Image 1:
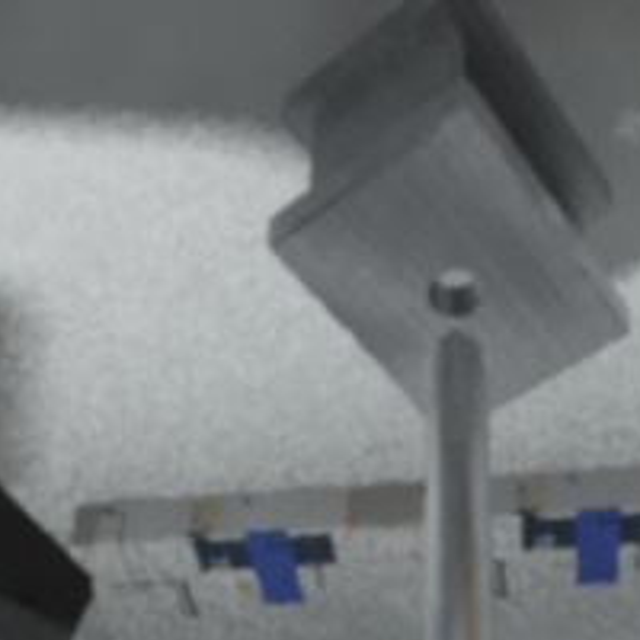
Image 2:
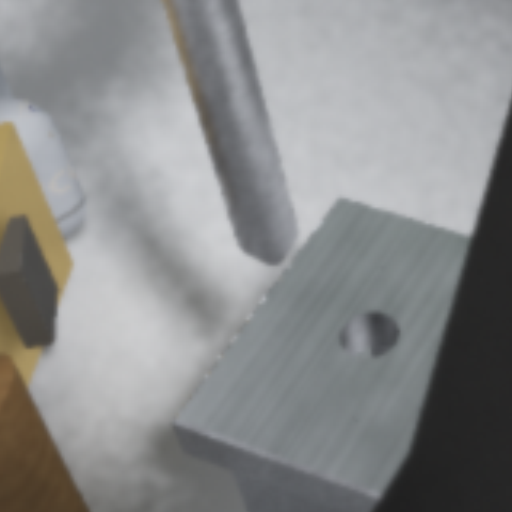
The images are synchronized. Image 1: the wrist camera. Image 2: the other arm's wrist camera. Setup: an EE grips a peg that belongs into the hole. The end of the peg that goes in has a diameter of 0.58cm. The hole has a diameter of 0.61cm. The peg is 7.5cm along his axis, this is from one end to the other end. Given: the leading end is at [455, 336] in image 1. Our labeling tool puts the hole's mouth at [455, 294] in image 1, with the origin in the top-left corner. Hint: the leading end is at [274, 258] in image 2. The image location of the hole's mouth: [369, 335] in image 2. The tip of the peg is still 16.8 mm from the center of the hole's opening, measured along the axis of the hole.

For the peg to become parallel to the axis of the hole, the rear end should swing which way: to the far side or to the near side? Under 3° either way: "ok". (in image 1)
ok

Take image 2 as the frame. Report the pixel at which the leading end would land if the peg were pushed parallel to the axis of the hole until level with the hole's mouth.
[305, 367]

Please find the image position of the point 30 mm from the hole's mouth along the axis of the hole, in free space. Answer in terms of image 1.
[458, 484]

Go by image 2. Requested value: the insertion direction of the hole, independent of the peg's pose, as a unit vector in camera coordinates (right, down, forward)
[0.03, 0.71, 0.70]

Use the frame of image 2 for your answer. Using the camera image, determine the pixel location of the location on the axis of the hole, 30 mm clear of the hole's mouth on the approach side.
[321, 126]

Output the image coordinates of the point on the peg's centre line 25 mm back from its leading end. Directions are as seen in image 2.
[217, 58]

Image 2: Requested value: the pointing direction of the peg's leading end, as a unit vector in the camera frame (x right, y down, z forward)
[0.03, 0.71, 0.70]

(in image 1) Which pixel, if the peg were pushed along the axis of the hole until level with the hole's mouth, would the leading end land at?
[453, 235]

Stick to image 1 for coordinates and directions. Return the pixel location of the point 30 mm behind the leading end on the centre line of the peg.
[459, 558]

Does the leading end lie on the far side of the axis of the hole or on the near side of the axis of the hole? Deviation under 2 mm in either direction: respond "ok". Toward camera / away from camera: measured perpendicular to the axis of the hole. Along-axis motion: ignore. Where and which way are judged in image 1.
Near side

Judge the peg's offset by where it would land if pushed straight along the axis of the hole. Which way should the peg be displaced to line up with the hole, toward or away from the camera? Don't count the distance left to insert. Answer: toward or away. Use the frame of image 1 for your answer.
away
